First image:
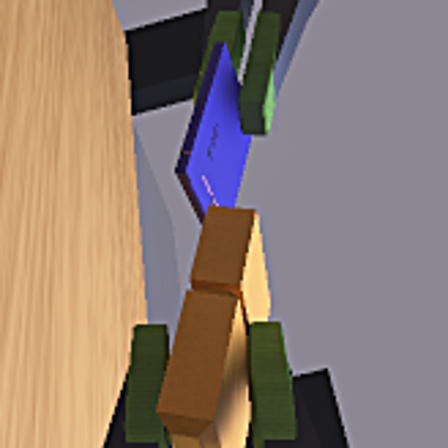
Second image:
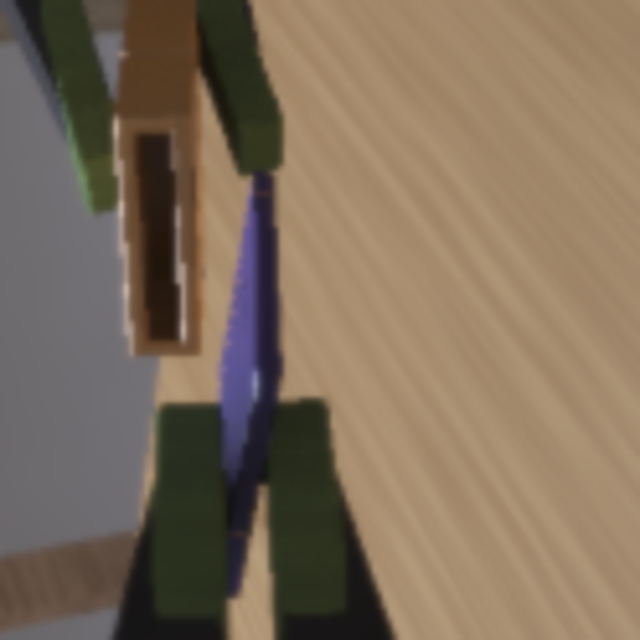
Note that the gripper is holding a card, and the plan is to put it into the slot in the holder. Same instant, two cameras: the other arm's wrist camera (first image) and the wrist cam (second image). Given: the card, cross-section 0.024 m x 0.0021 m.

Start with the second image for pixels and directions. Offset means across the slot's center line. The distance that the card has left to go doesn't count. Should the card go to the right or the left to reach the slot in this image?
The left
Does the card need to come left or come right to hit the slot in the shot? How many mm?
Left, 9 mm
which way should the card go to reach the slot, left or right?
left
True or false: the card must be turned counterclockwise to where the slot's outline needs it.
True
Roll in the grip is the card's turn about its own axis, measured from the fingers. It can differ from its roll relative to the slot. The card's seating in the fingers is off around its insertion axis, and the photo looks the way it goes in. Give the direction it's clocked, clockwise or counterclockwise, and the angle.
clockwise, 10.2°
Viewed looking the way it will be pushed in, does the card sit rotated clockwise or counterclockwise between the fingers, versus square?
clockwise
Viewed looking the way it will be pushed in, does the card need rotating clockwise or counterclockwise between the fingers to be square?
counterclockwise
